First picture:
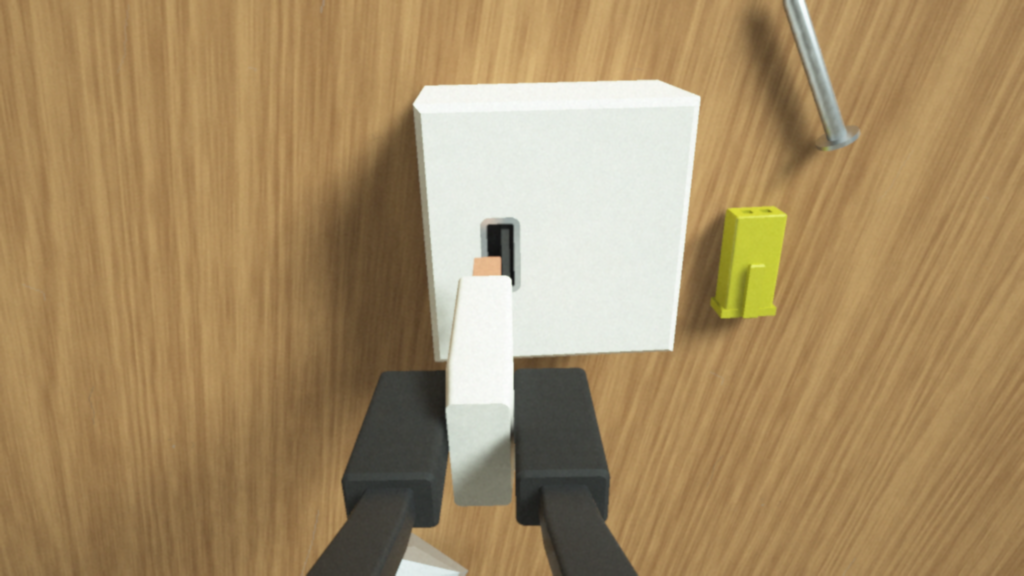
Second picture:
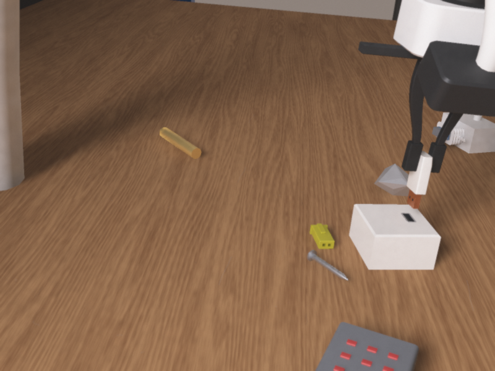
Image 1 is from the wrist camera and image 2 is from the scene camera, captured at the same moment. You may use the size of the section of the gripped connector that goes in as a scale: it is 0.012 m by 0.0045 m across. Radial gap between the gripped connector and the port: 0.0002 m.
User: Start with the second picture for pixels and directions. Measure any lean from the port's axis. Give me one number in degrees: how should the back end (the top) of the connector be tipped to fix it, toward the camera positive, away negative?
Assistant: +5.5°

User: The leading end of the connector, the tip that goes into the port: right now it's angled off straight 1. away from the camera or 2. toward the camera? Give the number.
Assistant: 2

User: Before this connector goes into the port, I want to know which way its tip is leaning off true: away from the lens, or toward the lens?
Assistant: Toward the lens

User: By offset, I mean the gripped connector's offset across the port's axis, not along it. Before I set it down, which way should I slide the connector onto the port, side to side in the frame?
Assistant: Left

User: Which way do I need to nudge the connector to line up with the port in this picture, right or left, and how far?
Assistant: Left, 1.2 mm

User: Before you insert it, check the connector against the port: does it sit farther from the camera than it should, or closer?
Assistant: Farther

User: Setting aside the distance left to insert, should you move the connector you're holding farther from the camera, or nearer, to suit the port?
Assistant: Nearer

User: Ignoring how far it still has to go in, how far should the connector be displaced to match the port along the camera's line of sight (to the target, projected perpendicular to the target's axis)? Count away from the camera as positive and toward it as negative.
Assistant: -3.4 mm
